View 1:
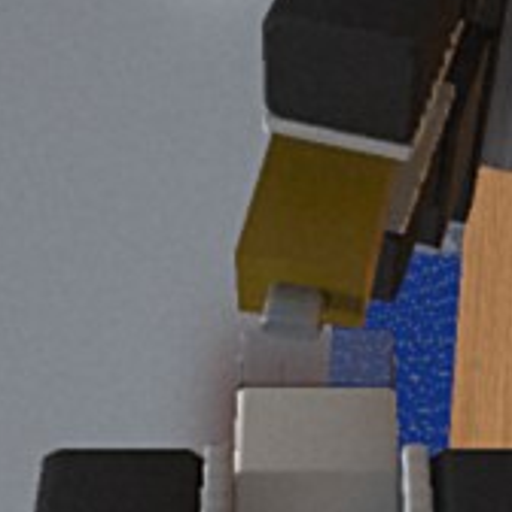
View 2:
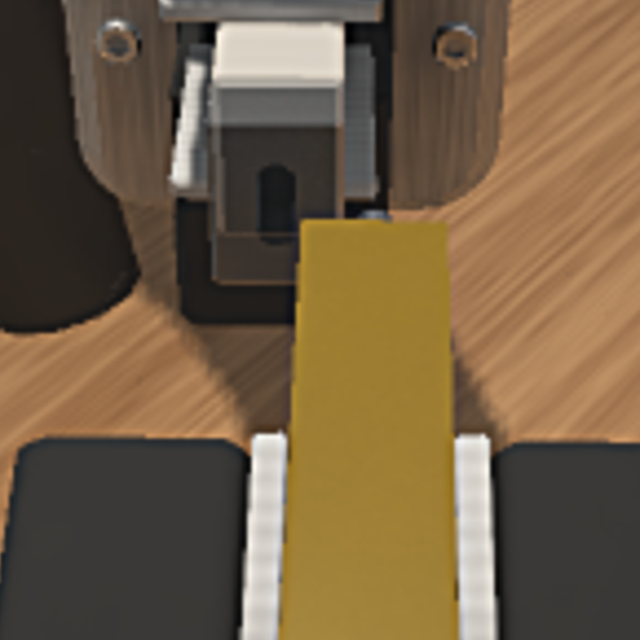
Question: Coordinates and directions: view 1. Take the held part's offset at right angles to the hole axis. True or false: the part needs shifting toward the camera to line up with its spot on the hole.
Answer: True
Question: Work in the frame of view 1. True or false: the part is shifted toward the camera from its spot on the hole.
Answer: False
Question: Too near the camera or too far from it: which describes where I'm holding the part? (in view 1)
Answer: Too far from it.
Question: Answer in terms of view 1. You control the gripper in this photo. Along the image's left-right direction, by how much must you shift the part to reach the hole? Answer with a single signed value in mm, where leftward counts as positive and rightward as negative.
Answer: -2.7 mm
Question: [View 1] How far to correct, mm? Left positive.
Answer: -2.7 mm
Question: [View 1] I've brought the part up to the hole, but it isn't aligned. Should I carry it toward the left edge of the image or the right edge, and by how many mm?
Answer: The right edge, 2.7 mm
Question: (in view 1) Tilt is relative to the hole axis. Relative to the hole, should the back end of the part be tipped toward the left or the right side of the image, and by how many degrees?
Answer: Toward the left side, 11 degrees
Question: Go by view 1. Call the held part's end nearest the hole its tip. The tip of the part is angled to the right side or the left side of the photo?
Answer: It is angled to the left side.
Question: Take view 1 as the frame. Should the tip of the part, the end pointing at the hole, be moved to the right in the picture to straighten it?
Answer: Yes
